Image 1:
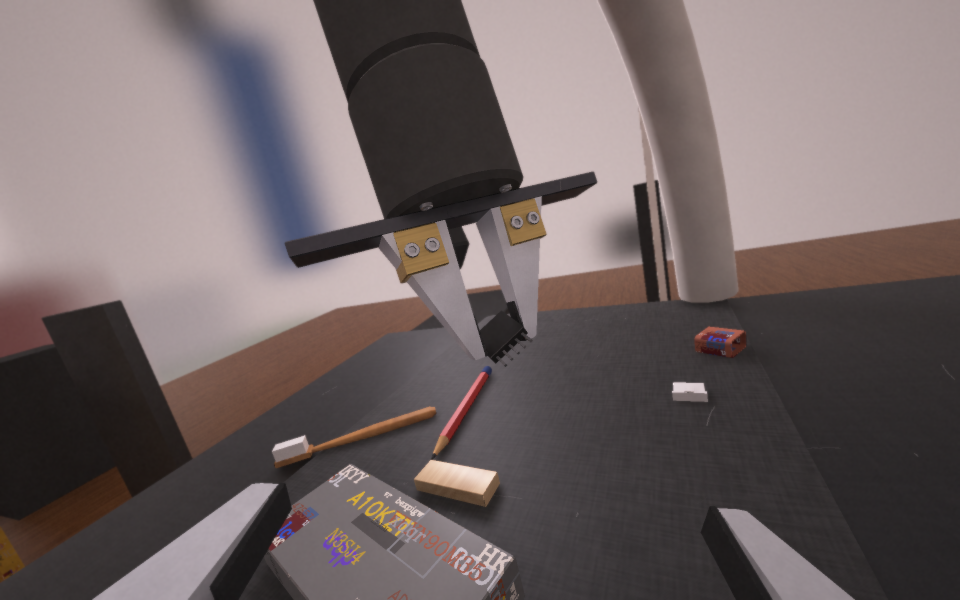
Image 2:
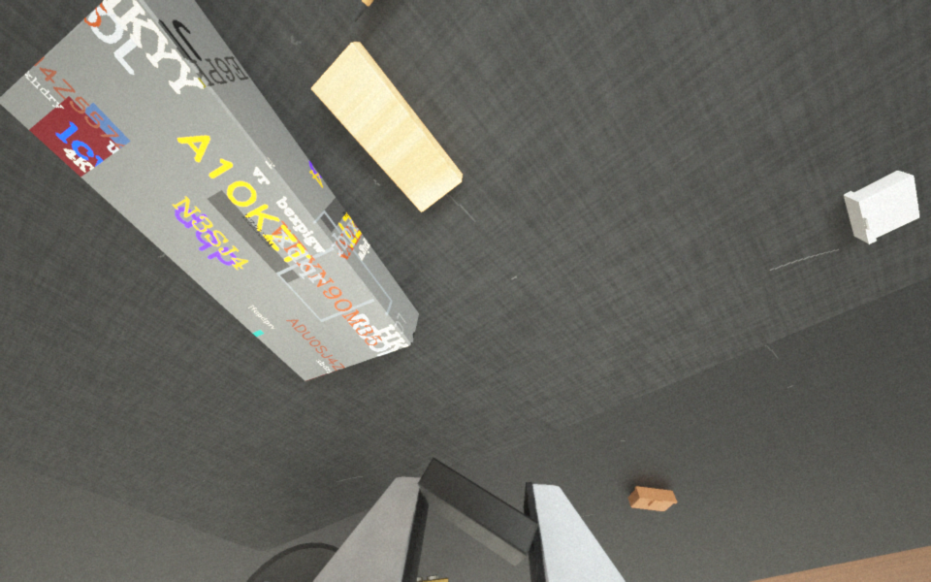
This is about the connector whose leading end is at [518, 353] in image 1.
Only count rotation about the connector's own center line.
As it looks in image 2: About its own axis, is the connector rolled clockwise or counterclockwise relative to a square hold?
Clockwise

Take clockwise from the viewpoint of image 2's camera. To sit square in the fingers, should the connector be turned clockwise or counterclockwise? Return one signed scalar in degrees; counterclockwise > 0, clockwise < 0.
+27

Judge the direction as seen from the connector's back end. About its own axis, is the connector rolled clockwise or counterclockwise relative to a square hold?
Clockwise
